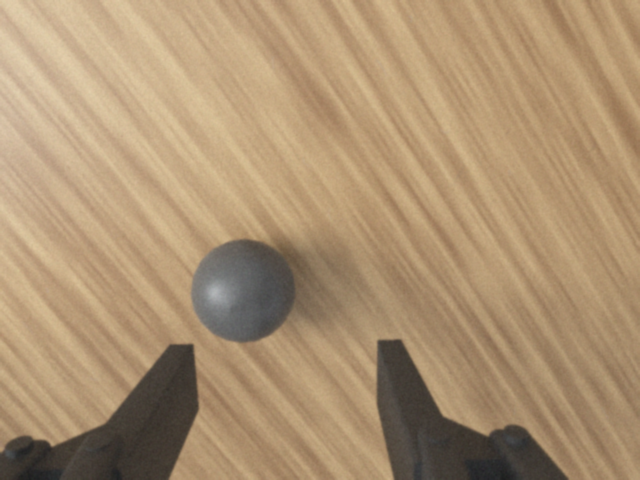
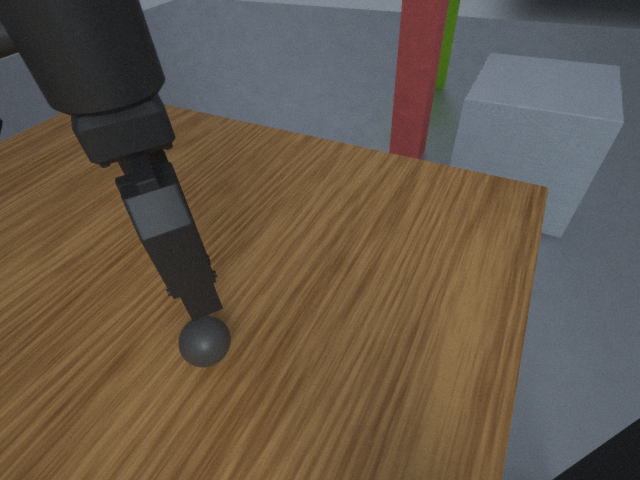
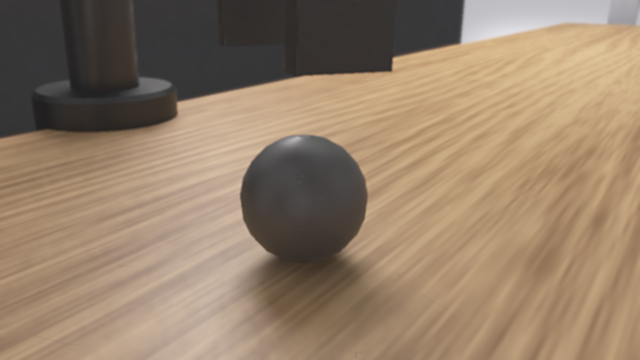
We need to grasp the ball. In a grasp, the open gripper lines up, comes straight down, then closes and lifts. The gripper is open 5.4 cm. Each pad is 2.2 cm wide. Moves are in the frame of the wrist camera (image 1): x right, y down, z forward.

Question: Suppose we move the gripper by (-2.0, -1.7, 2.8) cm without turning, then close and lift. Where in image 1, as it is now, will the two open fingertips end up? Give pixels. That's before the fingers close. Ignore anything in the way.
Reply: (161, 307) and (311, 304)

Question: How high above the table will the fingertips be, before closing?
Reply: 3.7 cm

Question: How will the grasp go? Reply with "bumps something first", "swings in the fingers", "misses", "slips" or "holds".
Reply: slips

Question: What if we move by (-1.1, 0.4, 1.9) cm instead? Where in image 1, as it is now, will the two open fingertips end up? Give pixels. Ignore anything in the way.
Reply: (178, 371) and (337, 368)

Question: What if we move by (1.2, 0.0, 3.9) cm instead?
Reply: (254, 347) and (394, 344)

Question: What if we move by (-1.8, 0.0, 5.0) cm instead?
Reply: (186, 341) and (318, 338)

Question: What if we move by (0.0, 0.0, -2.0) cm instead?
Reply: (175, 400) and (386, 396)
